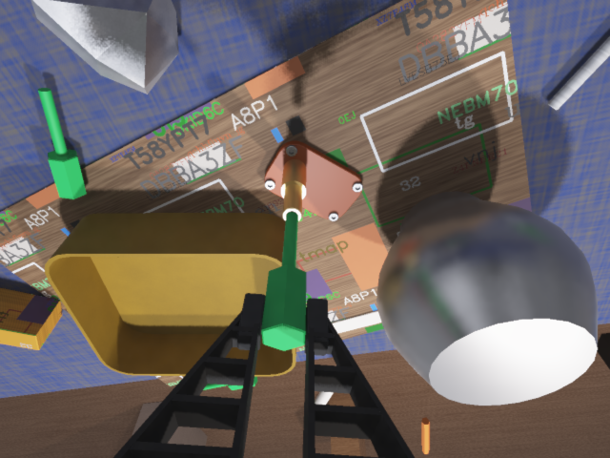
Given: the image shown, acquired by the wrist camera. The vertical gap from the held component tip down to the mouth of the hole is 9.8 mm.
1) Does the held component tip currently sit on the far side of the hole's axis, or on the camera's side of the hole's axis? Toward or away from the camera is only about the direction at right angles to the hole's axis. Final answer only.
Camera's side
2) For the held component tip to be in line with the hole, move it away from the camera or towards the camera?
Away
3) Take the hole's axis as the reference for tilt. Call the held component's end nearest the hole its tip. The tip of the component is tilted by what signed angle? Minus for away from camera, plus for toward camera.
+3.2°
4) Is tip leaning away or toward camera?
toward
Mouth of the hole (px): (292, 216)
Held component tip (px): (292, 216)
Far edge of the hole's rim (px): (291, 220)
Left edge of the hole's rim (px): (286, 215)
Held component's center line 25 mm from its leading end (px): (289, 255)
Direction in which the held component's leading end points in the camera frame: [0.02, -0.66, 0.75]
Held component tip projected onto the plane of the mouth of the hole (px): (292, 204)
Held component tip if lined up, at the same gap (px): (291, 228)
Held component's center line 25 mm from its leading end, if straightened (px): (290, 252)
